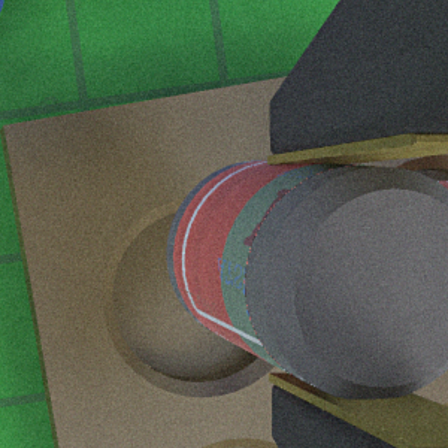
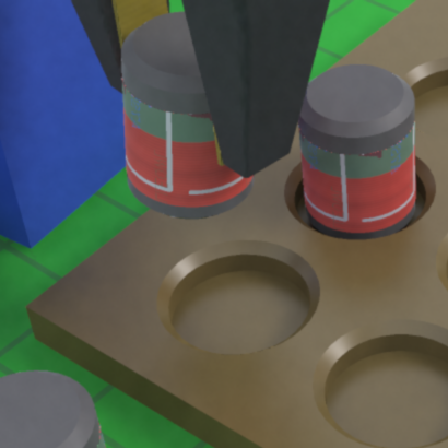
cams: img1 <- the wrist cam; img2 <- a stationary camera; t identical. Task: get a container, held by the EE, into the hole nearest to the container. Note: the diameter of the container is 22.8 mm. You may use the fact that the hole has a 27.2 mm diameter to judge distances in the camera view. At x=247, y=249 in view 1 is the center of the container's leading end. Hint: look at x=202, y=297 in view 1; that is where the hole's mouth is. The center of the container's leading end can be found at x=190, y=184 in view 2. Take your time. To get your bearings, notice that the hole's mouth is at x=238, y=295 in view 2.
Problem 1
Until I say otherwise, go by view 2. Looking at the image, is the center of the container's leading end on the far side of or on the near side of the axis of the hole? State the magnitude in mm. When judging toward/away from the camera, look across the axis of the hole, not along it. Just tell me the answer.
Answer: 6 mm to the far side
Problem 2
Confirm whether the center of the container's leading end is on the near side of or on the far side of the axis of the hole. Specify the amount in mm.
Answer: 6 mm to the far side
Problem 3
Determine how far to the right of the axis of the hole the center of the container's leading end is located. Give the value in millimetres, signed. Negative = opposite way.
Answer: -6
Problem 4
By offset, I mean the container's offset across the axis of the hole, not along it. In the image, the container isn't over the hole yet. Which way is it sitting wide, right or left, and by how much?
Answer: Left, 6 mm
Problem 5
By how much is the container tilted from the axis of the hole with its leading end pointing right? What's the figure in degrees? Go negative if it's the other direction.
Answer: -7
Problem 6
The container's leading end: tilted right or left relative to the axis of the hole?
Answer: left
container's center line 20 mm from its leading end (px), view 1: x=330, y=272
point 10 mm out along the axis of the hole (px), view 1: x=223, y=304
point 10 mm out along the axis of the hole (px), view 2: x=233, y=256
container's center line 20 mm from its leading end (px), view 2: x=190, y=94
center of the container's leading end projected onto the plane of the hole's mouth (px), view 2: x=205, y=276
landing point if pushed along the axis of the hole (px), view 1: x=194, y=242
